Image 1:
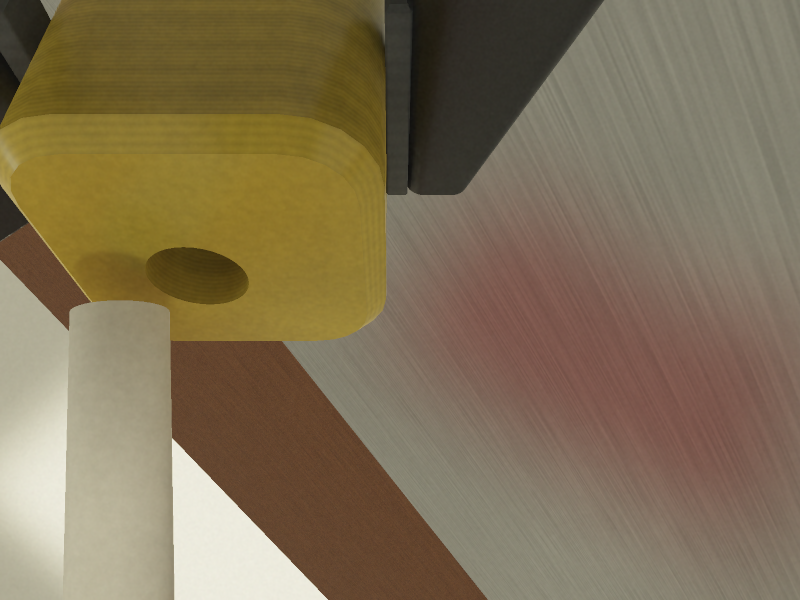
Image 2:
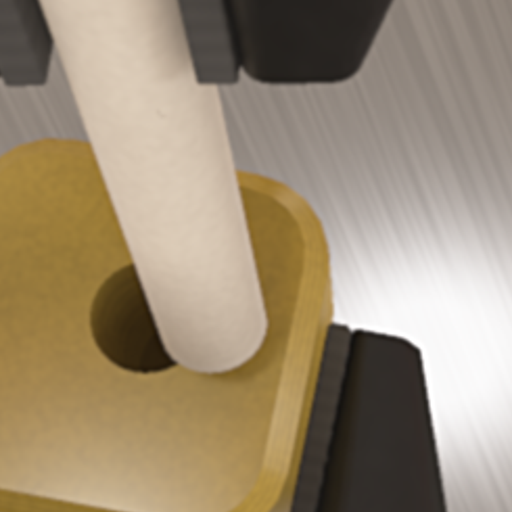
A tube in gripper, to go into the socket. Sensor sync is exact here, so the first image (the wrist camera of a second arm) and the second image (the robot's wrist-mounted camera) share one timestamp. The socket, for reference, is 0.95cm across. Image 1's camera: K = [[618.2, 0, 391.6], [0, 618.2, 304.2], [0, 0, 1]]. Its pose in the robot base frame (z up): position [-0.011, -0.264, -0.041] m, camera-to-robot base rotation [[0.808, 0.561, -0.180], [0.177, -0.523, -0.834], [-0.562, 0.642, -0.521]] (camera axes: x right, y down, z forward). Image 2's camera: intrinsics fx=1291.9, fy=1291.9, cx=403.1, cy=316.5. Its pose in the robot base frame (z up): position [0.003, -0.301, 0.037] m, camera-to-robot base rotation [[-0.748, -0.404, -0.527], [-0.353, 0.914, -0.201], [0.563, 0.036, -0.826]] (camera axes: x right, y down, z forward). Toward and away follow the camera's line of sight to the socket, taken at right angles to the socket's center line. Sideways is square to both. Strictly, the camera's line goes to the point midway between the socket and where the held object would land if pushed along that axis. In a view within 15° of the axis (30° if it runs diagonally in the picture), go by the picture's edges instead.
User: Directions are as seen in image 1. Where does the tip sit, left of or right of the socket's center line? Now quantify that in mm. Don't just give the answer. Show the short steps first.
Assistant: Tip at [121, 312], socket at [197, 277]
Gap along the axis ≈ 4.2 mm
Pushed straight in, it lands at [131, 274]
Its miss has a component of 65.3 px left
Scale that way ≈ 11.3 px/mm
Offset = 65.3 / 11.3 = 5.8 mm
Final answer: Left, 5.8 mm
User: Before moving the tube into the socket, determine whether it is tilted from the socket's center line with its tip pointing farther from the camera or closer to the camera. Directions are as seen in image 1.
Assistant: Closer
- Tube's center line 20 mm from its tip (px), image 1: [120, 547]
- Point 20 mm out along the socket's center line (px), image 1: [154, 490]
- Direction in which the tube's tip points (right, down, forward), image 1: [-0.11, -0.96, 0.25]
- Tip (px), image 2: [214, 326]
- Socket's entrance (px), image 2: [147, 316]
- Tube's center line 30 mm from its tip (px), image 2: [142, 74]
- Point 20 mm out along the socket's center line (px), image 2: [100, 256]
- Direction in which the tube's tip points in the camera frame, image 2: [0.01, 0.50, 0.86]
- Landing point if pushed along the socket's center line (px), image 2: [219, 336]
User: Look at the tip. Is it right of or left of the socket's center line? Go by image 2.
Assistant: Right
